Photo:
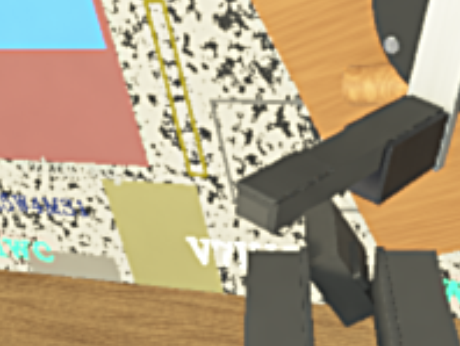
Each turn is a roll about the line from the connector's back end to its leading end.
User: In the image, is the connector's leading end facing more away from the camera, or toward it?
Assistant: Away
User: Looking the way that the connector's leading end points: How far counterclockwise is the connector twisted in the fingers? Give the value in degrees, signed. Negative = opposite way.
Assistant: 32
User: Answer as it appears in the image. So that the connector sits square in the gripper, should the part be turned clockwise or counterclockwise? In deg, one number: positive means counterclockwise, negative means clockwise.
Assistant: -32
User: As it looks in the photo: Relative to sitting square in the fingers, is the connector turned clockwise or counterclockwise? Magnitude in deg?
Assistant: 32 deg counterclockwise
